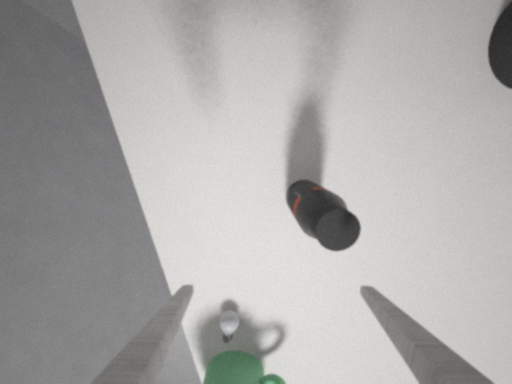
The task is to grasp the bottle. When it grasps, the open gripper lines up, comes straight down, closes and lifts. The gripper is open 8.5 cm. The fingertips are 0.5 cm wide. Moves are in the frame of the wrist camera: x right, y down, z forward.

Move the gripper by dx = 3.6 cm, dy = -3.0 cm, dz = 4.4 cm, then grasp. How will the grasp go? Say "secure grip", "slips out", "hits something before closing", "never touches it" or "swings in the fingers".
secure grip
